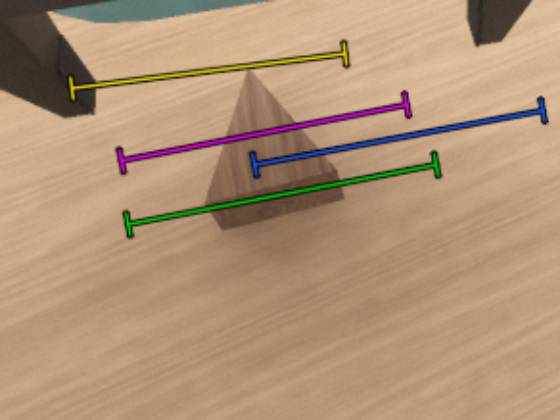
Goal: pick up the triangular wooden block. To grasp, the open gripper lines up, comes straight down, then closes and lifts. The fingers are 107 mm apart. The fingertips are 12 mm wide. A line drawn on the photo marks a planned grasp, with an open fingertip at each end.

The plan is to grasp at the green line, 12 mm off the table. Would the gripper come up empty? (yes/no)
no
